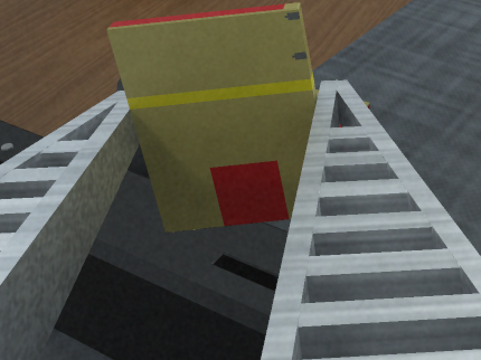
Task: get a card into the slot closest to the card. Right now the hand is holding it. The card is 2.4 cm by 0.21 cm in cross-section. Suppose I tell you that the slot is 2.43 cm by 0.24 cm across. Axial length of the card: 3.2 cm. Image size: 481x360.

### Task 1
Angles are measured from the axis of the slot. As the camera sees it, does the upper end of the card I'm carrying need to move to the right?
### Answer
Yes
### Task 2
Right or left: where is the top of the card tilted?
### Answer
left
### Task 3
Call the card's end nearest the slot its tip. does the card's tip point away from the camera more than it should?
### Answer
no
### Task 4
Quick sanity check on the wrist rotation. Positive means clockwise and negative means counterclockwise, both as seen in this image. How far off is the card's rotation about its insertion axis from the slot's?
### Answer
-27°
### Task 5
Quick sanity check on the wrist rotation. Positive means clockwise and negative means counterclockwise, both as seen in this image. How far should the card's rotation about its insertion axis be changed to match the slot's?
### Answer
27°
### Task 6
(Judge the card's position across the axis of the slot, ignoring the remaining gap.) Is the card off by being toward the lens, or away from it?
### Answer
Toward the lens, 1.1 mm.
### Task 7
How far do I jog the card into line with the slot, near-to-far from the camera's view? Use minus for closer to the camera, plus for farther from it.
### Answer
+1.1 mm
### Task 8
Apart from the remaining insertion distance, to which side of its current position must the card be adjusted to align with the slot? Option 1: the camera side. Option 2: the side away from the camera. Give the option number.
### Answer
2
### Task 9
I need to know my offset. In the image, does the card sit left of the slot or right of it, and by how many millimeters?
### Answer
Left of it, 3.4 mm
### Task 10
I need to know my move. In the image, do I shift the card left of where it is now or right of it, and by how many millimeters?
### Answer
Right of it, 3.4 mm
